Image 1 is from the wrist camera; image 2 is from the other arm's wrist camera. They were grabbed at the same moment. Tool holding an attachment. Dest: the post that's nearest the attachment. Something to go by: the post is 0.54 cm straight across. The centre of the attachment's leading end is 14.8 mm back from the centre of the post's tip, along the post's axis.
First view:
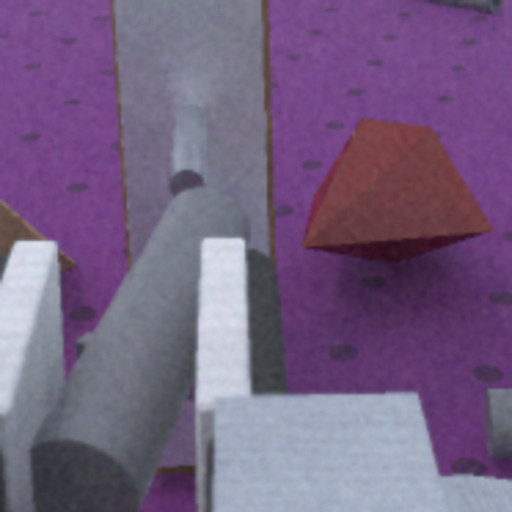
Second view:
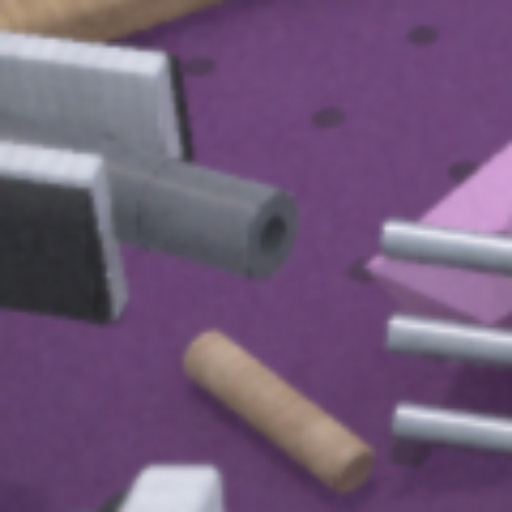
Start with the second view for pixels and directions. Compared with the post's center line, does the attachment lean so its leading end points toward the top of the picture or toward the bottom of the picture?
down
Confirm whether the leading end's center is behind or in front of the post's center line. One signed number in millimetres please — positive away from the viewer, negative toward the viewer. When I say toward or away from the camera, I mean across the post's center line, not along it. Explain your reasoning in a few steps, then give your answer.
The second view: leading end at [272, 235], post at [387, 238]
The first view: leading end at [208, 225], post at [186, 185]
Let g be the gap along the axis, d the offset away from the second view's camera, and s the offset downward in the second view
s ≈ 1.9 mm
In the second view it looks 15.1 mm out along the axis: 0.97 g - 0.25 d = 15.1
In the first view it looks 5.3 mm out along the axis: 0.43 g + 0.69 d + 0.58 s = 5.3
Solving: g = 14.8 mm, d = -3.1 mm
Final answer: -3.1
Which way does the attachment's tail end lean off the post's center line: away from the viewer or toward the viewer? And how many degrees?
14 deg away
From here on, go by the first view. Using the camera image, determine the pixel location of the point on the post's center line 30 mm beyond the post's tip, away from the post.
[179, 286]
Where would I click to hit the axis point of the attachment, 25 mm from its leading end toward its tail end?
[154, 335]
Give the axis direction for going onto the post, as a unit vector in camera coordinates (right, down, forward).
[-0.02, -0.26, 0.96]
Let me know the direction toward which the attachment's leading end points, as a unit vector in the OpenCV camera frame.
[0.23, -0.35, 0.91]
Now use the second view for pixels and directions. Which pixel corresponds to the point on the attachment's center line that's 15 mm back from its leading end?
[181, 209]
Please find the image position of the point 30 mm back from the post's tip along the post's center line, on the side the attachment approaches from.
[174, 207]
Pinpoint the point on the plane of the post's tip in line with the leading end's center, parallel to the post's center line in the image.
[379, 251]
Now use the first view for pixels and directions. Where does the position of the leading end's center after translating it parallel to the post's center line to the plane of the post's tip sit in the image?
[209, 180]
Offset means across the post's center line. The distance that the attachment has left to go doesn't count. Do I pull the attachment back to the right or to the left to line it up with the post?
left
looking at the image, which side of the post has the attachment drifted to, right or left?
right
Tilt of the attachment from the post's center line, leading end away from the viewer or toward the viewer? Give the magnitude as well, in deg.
7 deg toward
